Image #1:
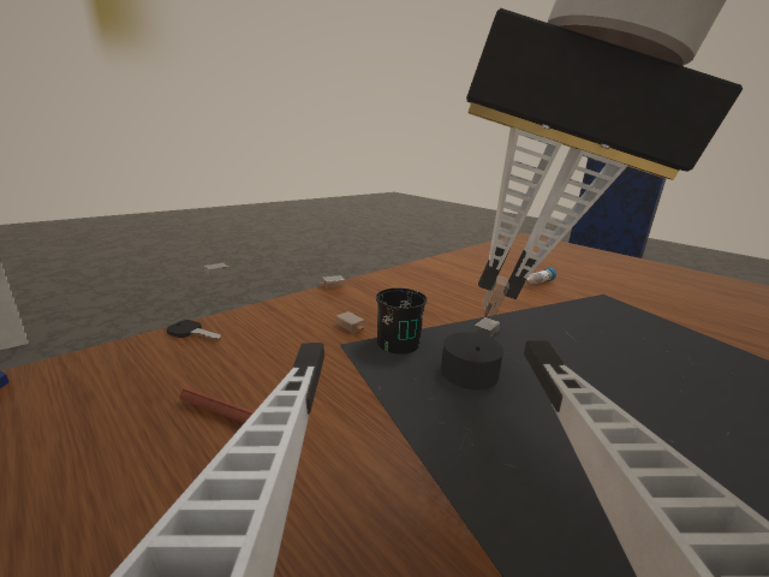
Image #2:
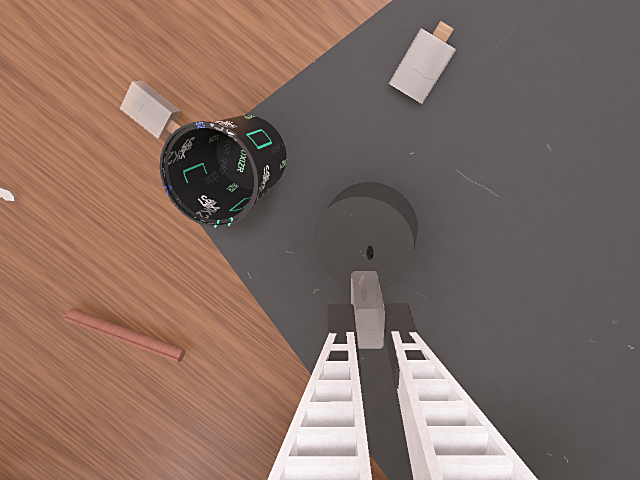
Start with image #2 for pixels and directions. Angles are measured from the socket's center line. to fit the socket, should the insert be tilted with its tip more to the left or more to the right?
right
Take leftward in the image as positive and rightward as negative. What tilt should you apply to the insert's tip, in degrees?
-15°
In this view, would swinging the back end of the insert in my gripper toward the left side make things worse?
No
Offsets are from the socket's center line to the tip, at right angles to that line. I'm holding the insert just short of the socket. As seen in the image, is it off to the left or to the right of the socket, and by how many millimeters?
To the right, 1.3 mm
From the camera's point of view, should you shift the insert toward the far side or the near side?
The far side
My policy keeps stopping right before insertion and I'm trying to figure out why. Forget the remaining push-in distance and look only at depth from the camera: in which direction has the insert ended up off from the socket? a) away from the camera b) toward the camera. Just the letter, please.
b
